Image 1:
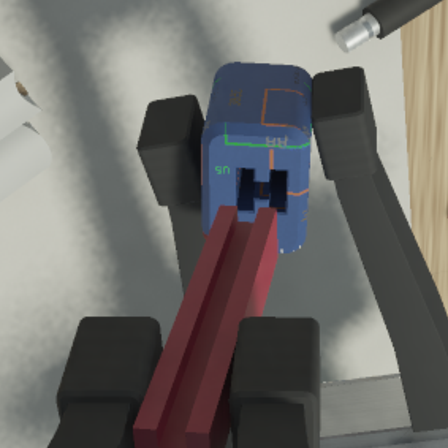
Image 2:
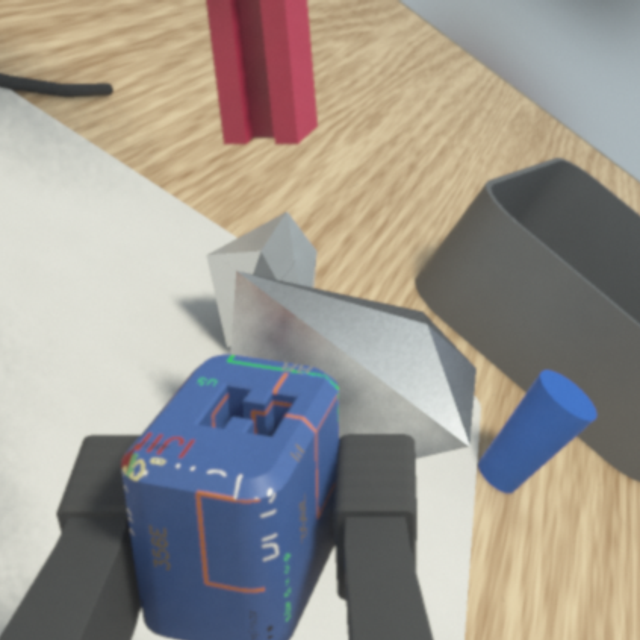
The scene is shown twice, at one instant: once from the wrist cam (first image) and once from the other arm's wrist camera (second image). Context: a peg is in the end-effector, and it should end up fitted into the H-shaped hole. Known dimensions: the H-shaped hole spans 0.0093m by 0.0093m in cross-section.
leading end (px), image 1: [249, 231]
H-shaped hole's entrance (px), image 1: [261, 191]
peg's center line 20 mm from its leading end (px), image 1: [225, 303]
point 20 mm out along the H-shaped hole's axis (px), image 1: [253, 255]
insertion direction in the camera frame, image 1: [0.01, -0.59, 0.81]
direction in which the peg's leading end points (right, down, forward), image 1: [0.10, -0.52, 0.85]
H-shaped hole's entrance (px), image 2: [248, 408]
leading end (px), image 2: [272, 135]
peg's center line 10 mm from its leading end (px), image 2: [262, 46]
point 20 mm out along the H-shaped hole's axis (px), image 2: [238, 257]
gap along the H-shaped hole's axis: 30 mm
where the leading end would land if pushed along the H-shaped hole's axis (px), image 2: [280, 359]
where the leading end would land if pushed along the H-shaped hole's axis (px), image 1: [261, 133]

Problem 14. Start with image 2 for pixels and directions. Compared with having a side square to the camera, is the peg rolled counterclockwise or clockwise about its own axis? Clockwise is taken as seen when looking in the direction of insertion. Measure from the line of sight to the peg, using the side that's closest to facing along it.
clockwise

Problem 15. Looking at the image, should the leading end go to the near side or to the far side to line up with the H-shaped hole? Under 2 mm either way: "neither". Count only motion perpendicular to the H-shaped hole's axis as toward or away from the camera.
near side

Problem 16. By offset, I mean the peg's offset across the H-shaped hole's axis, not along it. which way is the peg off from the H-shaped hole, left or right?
right

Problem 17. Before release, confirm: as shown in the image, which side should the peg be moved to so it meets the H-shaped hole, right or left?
Left

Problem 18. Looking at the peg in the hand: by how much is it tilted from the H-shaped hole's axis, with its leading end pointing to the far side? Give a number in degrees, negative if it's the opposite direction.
-6

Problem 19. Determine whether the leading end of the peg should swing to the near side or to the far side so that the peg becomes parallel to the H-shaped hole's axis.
far side

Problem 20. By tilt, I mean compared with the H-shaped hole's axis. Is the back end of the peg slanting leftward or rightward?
It slants leftward.

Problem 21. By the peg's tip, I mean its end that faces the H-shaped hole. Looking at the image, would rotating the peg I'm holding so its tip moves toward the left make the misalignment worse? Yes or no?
No

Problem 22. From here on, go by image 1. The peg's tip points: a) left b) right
b

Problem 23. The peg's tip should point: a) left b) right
a
